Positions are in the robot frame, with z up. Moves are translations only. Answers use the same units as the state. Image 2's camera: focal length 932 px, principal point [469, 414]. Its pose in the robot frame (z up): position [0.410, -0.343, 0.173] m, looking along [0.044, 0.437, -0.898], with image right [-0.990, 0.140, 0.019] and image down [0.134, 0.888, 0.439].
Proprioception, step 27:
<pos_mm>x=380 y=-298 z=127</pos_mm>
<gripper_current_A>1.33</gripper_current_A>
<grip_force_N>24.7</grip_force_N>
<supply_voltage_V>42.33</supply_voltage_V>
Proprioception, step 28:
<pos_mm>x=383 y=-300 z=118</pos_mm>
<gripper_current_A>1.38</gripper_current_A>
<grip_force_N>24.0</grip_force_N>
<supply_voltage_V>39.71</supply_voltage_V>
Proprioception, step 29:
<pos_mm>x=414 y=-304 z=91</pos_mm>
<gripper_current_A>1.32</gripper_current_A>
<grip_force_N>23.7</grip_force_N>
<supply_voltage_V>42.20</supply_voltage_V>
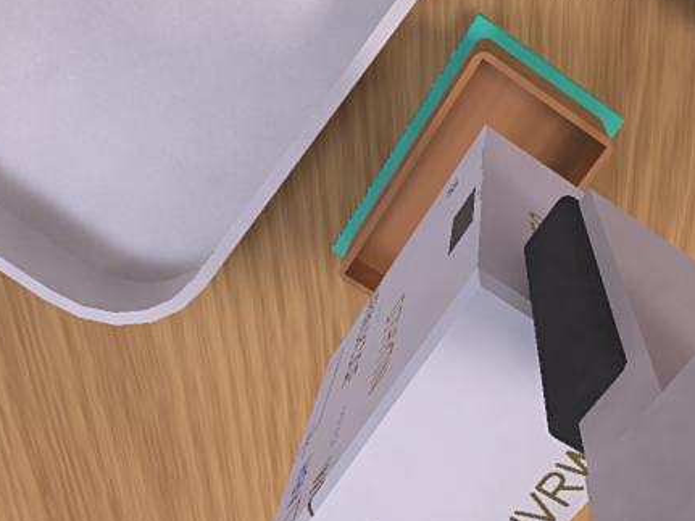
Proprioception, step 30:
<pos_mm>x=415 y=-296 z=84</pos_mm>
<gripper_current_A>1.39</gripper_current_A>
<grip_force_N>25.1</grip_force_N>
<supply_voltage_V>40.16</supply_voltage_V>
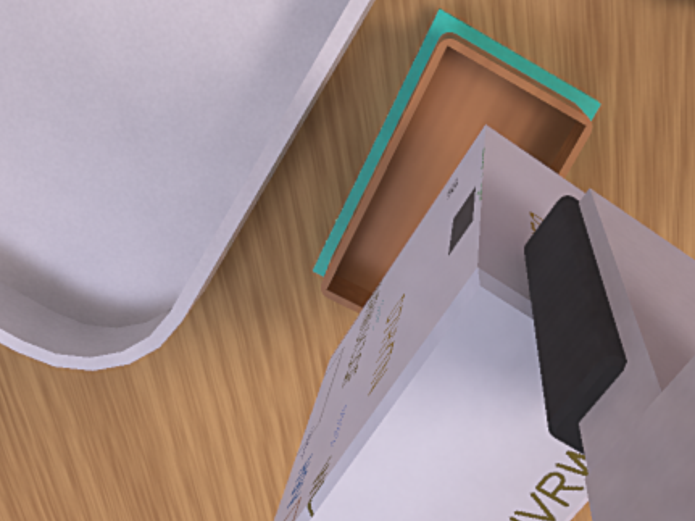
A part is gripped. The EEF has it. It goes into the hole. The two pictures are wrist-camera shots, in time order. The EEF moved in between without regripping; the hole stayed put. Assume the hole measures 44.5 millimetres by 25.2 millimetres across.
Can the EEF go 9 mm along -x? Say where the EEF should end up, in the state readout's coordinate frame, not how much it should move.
x=406 y=-296 z=84

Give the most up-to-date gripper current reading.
1.39 A
